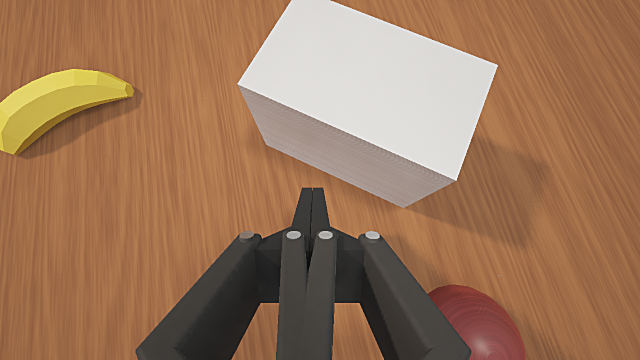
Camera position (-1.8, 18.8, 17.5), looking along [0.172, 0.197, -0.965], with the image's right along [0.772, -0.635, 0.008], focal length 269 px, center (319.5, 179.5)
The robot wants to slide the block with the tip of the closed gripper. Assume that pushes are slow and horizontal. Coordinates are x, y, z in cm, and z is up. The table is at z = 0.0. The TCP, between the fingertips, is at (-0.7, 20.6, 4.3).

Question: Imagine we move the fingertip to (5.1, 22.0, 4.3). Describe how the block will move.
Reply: It slides, and turns counterclockwise by about 25° (seen from above).

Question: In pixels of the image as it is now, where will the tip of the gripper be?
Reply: (378, 120)

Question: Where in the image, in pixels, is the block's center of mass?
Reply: (358, 113)
